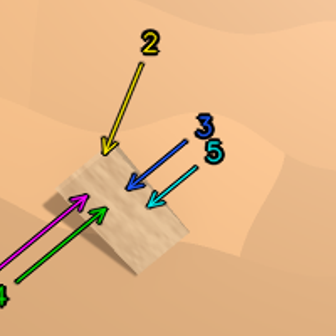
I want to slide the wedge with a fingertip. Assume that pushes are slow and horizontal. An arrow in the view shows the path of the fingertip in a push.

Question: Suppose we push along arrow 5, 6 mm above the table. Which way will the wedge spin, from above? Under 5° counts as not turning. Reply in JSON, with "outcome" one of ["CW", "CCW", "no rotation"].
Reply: {"outcome": "CW"}
